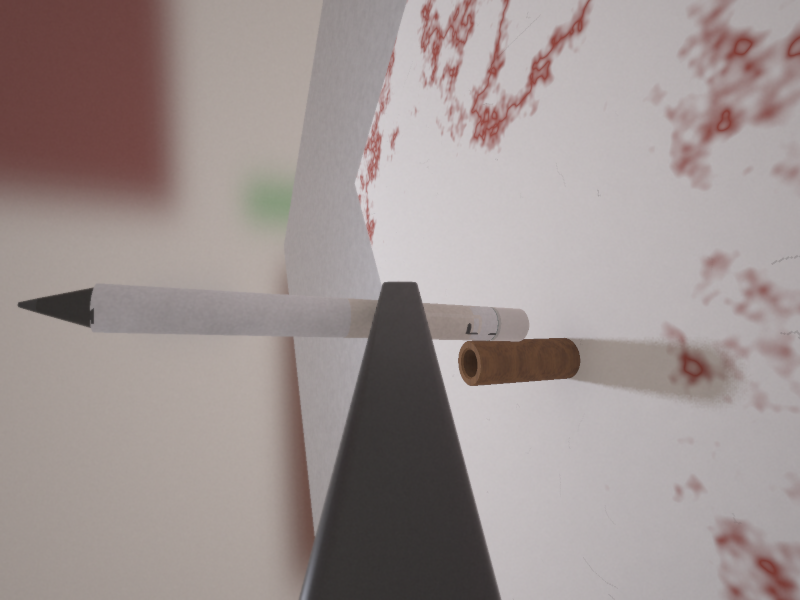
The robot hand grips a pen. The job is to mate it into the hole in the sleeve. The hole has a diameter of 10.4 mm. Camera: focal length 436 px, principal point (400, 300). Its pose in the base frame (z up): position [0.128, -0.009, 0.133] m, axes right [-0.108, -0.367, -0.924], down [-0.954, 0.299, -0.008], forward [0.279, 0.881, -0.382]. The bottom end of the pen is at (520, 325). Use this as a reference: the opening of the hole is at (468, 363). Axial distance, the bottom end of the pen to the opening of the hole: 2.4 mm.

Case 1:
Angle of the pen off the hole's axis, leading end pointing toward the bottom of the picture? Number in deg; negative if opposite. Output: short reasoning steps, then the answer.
Leading end at (520, 325)
50 mm back along its center line: (365, 318)
If it were straight, that would be at (363, 327)
The difference has a component of 8.5 px toward the top of the picture
At about 3.87 px/mm, that's 8.5 / 3.87 = 2.2 mm
Its rear end leans asin(2.2 / 50) = 3° that way, so its leading end points toward the bottom of the picture
=> 3
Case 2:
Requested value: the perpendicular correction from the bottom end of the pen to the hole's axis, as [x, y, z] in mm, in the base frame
[-5.5, 36.6, 0.0]
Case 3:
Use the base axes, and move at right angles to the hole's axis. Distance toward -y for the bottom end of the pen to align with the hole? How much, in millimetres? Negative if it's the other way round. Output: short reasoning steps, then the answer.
Move toward the bottom of the picture ≈ 12.2 mm, along [-0.98, 0.18, 0.00]
Move away from the viewer ≈ 35.0 mm, along [0.18, 0.98, 0.00]
y: 12.2 × 0.18 + 35.0 × 0.98 = 36.5 mm
=> -36.5
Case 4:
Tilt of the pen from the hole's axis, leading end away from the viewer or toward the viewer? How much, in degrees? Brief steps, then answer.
If it were straight, the pen would be seen about 52° from end-on
It's seen about 50° from end-on
Its rear end leans 52 - 50 = 2° toward the viewer, so its leading end points away from the viewer
=> away, 2°
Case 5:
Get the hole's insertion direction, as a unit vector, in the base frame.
[0.00, 0.00, -1.00]
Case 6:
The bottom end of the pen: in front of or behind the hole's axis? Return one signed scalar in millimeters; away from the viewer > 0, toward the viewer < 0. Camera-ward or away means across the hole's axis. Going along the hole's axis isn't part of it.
-35.0
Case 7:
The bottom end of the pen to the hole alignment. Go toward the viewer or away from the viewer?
away
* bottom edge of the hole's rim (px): (469, 377)
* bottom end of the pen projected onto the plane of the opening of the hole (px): (526, 324)
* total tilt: 3°
